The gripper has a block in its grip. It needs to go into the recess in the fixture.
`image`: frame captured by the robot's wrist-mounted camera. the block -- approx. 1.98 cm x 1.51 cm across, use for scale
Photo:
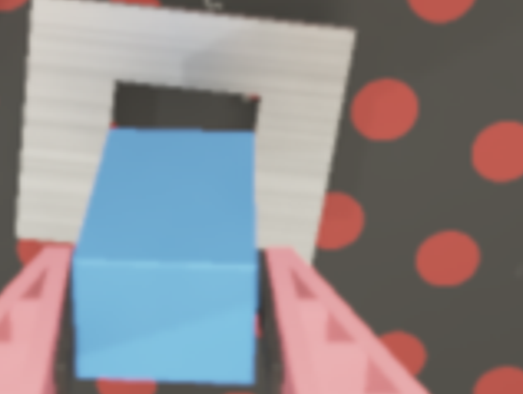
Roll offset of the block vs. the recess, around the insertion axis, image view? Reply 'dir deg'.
ccw 6.6
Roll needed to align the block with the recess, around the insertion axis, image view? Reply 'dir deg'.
cw 6.6
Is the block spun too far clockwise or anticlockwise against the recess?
anticlockwise
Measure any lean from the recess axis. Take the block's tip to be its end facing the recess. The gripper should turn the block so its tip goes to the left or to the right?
So the tip goes to the left.
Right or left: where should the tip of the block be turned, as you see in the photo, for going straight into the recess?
left
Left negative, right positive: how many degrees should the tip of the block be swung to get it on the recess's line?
-3.5°
